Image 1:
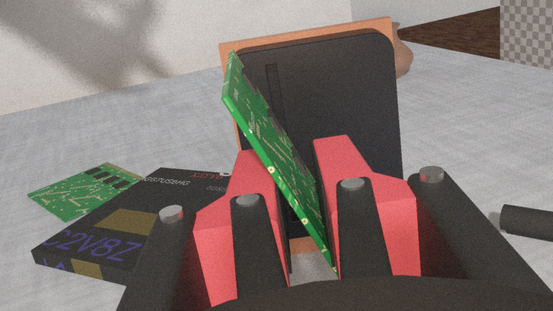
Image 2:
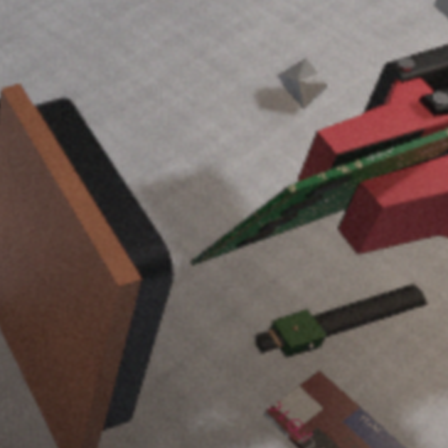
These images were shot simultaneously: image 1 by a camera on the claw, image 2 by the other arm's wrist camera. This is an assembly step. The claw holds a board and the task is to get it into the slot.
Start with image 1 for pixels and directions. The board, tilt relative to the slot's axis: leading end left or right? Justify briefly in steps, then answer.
Leading end at [284, 135]
50 mm back along its center line: [299, 202]
If it were straight, that would be at [292, 207]
The difference has a component of 7.3 px right
At about 4.34 px/mm, that's 7.3 / 4.34 = 1.7 mm
Its back end leans asin(1.7 / 50) = 2° that way, so its leading end points left
Final answer: left
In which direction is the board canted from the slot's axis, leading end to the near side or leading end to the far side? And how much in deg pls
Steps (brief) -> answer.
Leading end at [284, 135]
50 mm back along its center line: [299, 202]
If it were straight, that would be at [292, 207]
The difference has a component of 4.1 px to the near side
At about 3.87 px/mm, that's 4.1 / 3.87 = 1.1 mm
Its back end leans asin(1.1 / 50) = 1° that way, so its leading end points to the far side
Final answer: far side, 1°
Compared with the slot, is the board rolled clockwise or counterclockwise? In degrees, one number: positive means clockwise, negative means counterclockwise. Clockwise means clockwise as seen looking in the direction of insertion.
-22
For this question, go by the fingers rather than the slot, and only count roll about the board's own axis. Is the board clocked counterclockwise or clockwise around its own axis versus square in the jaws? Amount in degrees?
counterclockwise, 22°
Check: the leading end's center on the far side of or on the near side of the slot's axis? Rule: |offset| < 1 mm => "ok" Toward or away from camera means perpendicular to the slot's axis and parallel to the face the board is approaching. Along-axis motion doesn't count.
near side
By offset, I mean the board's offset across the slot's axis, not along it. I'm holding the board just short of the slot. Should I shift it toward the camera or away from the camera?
I should shift it away from the camera.
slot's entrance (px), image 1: [284, 147]
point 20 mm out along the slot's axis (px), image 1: [286, 168]
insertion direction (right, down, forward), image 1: [-0.03, -0.36, 0.93]
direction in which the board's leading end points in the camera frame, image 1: [-0.06, -0.34, 0.94]
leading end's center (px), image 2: [234, 230]
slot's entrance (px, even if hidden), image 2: [122, 302]
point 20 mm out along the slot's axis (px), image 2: [190, 281]
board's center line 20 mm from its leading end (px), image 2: [300, 206]
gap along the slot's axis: 30.0 mm
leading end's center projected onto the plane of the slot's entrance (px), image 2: [128, 263]
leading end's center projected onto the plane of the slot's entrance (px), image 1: [280, 108]
